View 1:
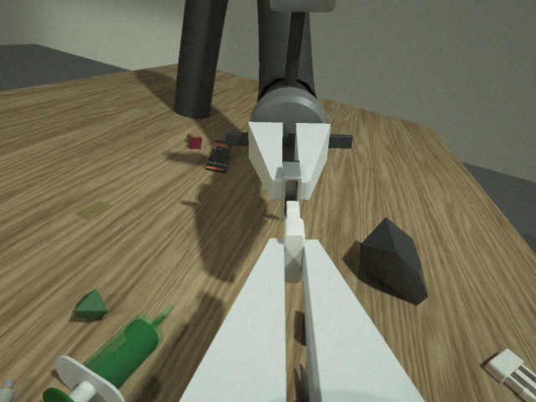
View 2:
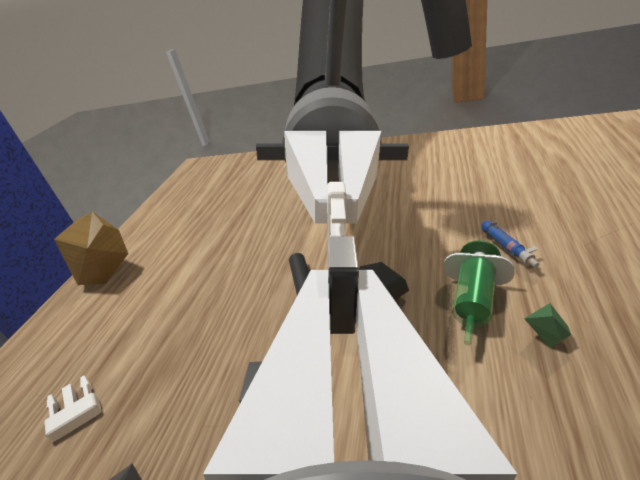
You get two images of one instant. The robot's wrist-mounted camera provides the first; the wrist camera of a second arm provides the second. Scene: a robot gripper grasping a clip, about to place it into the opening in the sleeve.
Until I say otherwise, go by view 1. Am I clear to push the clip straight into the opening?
Yes. It's lined up and straight, so push it straight in.

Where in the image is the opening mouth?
(290, 200)

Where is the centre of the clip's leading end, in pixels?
(291, 220)

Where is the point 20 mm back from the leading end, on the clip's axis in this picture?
(292, 240)

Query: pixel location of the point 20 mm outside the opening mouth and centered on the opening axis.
(291, 217)

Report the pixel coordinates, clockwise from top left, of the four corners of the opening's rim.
(285, 179), (298, 180), (295, 219), (284, 219)

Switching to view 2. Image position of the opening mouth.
(340, 266)

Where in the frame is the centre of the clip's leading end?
(338, 240)

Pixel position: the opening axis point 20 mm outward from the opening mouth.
(338, 243)

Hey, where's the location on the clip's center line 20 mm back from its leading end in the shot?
(336, 220)

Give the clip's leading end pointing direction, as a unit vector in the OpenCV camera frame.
[0.00, 0.54, -0.84]

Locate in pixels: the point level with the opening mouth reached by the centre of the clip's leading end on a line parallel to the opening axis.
(340, 266)

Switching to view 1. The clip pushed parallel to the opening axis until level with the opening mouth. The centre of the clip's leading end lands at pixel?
(290, 200)
